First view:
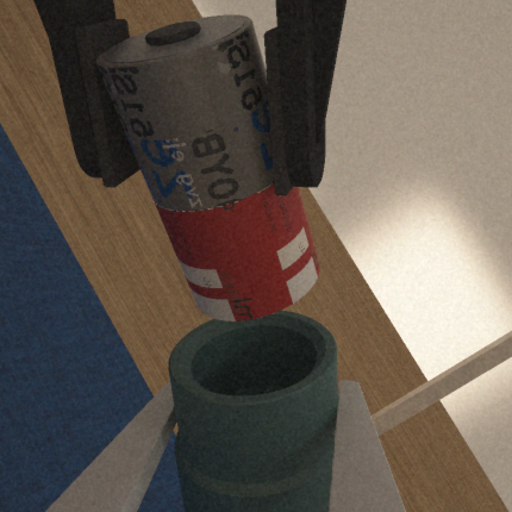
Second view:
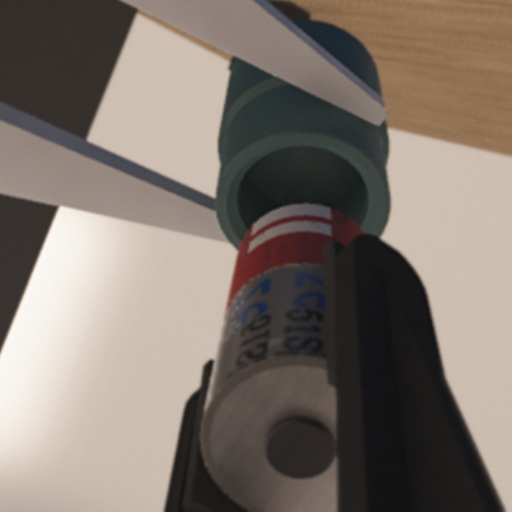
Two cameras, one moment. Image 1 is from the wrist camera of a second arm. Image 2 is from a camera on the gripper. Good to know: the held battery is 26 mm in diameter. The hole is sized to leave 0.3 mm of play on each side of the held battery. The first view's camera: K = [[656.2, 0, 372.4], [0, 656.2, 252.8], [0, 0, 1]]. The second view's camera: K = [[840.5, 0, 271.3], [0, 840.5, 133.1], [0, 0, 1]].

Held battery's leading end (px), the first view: x=258, y=281
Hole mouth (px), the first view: x=254, y=350
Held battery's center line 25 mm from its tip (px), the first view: x=221, y=173
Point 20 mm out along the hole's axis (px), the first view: x=246, y=266
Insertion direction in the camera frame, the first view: [0.00, 0.90, 0.43]
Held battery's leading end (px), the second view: x=305, y=267
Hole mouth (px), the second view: x=302, y=207
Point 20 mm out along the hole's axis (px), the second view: x=301, y=272
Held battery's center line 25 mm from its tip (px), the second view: x=303, y=340
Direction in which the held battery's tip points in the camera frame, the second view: [0.05, -0.30, 0.95]
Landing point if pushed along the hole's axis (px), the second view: x=306, y=218
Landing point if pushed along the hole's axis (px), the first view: x=263, y=345

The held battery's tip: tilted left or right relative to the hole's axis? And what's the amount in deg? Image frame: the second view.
1° right

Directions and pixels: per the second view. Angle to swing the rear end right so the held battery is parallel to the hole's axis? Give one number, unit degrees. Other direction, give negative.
+1

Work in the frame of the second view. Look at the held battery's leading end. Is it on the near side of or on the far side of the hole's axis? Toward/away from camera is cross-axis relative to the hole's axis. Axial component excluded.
Far side

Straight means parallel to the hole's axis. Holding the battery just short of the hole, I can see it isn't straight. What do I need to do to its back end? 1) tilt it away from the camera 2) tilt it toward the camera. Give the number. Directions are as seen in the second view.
1
